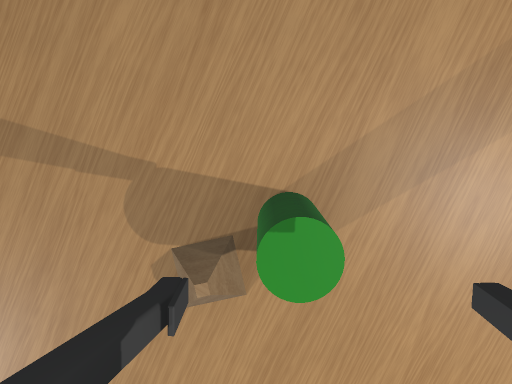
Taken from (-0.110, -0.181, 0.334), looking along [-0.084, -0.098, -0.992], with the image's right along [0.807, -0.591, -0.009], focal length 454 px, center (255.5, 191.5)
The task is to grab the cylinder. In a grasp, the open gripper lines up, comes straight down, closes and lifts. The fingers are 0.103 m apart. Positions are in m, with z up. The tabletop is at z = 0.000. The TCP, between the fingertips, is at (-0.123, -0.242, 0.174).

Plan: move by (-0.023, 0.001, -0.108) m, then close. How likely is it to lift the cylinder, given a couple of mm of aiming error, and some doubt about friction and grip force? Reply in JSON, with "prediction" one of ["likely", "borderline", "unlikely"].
{"prediction": "likely"}

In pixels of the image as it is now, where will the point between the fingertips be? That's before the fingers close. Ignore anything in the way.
(269, 250)

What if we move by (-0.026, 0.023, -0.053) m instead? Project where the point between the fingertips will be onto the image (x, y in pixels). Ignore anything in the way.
(241, 247)

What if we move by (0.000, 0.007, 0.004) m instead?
(319, 280)
